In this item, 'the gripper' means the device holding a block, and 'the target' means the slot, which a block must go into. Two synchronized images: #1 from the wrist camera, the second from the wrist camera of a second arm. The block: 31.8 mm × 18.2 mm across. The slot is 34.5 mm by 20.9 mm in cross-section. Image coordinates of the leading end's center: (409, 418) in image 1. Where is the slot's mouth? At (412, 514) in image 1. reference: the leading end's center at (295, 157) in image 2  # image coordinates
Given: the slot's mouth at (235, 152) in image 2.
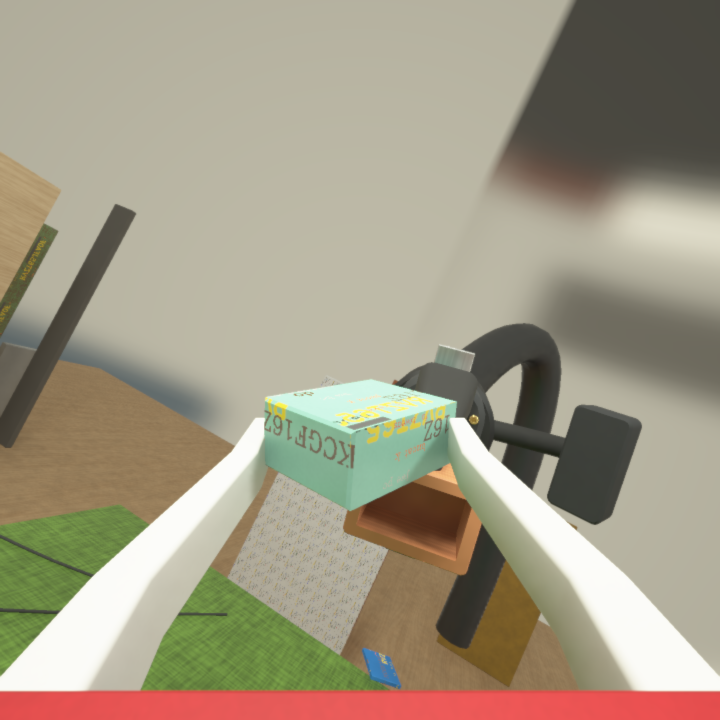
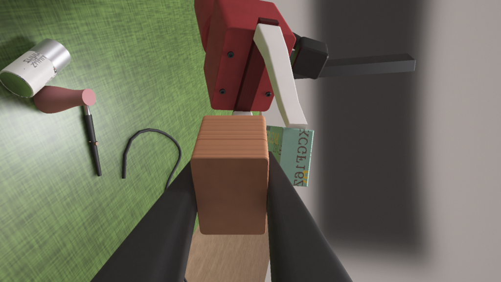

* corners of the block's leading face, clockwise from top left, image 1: (374, 381), (455, 403), (449, 459), (370, 430)
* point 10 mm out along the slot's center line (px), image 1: (409, 527)
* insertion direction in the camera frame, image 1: [0.22, -0.07, 0.97]
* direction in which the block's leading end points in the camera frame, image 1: [0.67, -0.08, 0.74]
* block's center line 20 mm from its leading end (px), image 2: (285, 153)
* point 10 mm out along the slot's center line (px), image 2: (235, 141)
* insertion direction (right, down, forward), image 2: [0.00, 0.54, -0.84]
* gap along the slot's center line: 8.1 mm
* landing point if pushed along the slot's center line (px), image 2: (297, 166)
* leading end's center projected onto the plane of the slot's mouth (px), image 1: (412, 413)
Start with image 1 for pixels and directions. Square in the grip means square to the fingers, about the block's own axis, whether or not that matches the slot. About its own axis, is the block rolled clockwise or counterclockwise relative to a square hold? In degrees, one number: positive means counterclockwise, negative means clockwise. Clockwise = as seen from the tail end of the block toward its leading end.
-6
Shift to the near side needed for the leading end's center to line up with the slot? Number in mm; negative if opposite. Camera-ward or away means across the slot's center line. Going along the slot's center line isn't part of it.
-31.7
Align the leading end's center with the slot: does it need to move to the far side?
yes
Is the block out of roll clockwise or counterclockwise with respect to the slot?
counterclockwise
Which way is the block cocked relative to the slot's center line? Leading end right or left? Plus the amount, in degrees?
27 degrees right
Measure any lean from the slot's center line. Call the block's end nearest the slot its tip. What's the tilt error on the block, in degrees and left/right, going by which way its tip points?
27° right
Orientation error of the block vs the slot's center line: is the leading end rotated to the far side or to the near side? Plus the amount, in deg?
12 degrees to the near side
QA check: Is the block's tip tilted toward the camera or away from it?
The tip is tilted 12° toward the camera.
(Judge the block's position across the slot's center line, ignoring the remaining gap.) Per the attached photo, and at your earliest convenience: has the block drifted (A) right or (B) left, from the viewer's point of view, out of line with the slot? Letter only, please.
B
